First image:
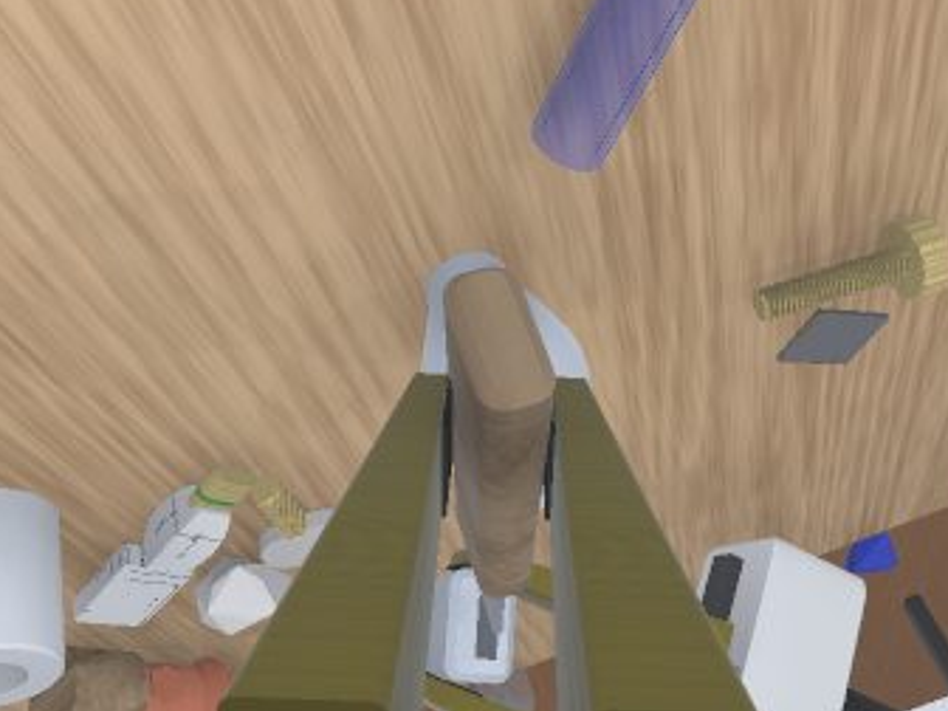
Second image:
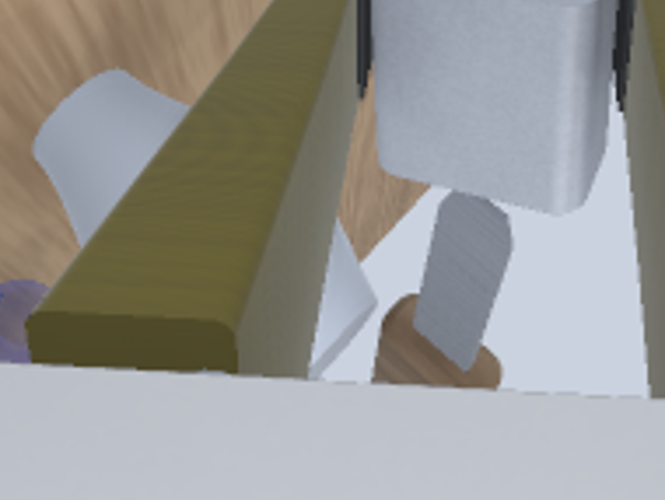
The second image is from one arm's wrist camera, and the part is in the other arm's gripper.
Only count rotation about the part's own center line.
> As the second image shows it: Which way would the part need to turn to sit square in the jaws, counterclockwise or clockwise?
Counterclockwise
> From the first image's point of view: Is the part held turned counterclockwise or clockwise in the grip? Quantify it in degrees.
Counterclockwise, 19°
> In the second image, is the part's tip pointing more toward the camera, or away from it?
Toward
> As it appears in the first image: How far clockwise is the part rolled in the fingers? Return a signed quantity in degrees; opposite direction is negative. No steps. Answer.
-19
